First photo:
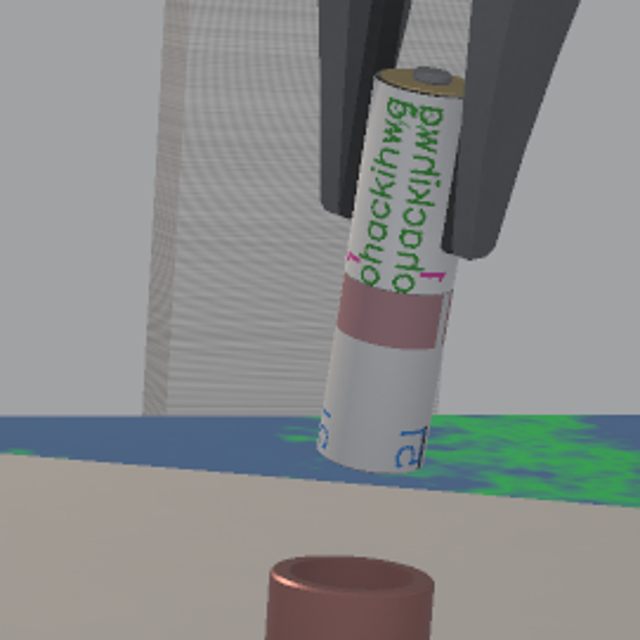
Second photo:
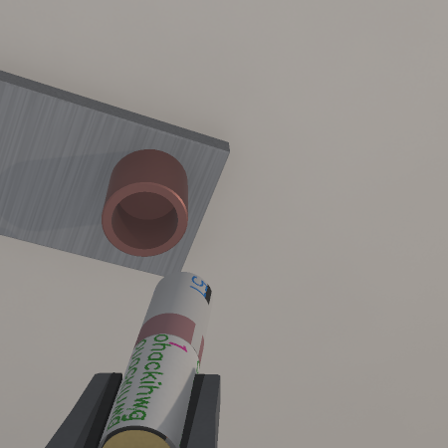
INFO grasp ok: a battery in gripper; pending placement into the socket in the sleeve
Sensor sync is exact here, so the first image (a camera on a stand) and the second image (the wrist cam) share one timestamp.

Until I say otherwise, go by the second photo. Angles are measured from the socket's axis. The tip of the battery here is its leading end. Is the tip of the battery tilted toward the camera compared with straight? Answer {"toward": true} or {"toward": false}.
{"toward": false}
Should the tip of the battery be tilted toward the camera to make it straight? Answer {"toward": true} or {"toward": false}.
{"toward": true}
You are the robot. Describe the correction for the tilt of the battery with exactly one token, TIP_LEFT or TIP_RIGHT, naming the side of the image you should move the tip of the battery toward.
TIP_LEFT
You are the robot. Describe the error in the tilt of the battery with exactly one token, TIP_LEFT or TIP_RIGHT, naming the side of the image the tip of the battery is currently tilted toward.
TIP_RIGHT
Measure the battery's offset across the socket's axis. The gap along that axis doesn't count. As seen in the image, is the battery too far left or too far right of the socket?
Too far right
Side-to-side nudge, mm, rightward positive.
-10.3 mm
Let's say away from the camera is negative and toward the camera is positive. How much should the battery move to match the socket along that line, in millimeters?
+13.6 mm
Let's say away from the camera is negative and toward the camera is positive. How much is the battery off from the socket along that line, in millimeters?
-13.6 mm
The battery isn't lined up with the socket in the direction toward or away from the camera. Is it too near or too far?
Too far
